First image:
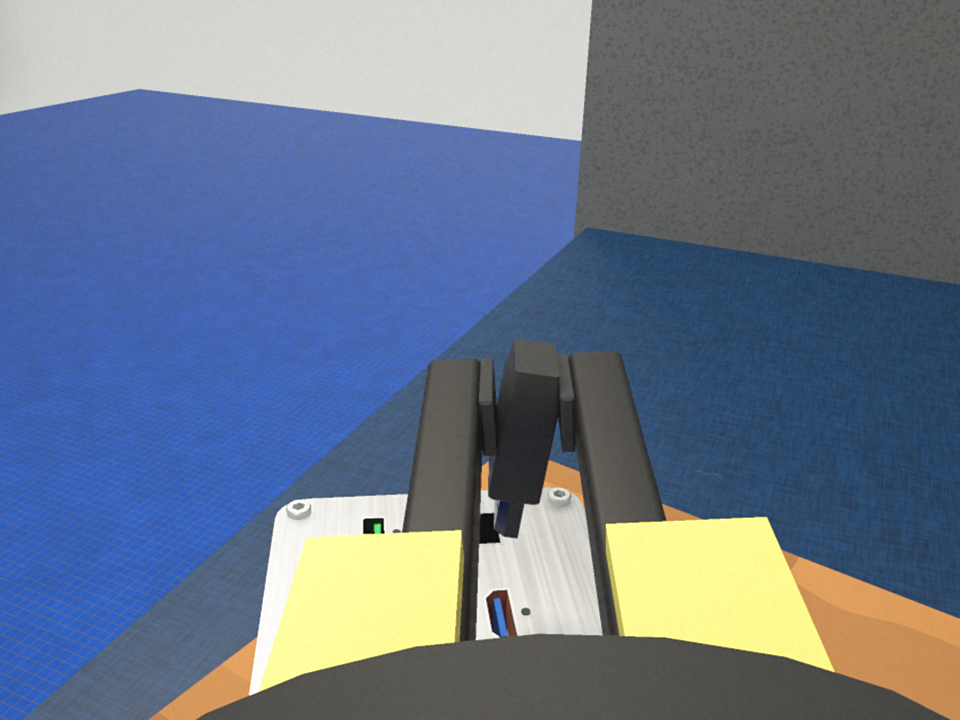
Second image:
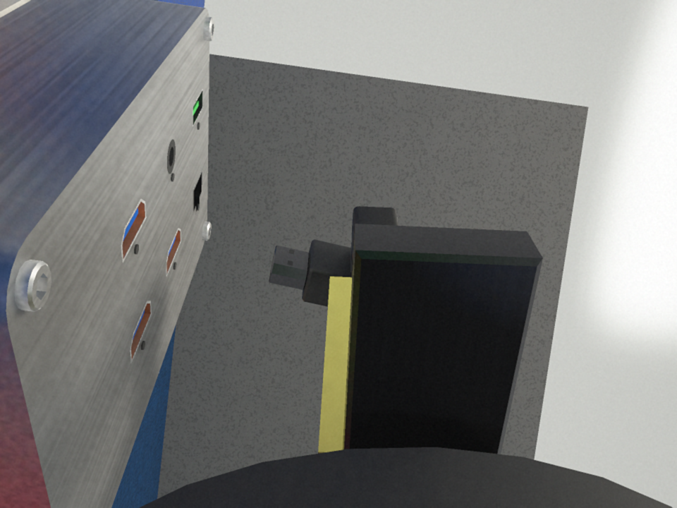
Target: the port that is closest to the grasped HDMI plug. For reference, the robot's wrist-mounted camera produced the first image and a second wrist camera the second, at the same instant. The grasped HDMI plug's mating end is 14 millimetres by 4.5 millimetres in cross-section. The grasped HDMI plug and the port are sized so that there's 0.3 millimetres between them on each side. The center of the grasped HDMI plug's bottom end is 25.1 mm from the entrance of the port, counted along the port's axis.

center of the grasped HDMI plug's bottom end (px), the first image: (505, 516)
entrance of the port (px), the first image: (500, 614)
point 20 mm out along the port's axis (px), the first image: (504, 536)
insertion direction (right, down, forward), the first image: [-0.03, 0.90, 0.44]
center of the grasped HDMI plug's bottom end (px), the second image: (272, 261)
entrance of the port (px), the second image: (173, 248)
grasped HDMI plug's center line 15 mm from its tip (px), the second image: (329, 273)
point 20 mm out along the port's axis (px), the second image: (252, 258)
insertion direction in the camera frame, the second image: [-0.99, -0.12, -0.06]
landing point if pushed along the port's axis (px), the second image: (173, 249)
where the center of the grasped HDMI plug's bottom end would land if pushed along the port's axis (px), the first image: (500, 614)
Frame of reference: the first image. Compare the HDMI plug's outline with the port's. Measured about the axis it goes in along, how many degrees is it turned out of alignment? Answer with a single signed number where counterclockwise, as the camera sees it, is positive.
-8 degrees
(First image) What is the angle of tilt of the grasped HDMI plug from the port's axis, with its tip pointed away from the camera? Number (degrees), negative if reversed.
-1
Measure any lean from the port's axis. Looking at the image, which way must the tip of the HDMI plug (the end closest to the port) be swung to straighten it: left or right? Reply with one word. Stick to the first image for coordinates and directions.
right
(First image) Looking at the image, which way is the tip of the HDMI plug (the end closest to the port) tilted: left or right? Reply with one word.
left
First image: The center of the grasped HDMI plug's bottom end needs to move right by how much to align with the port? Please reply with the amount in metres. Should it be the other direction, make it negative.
0.000
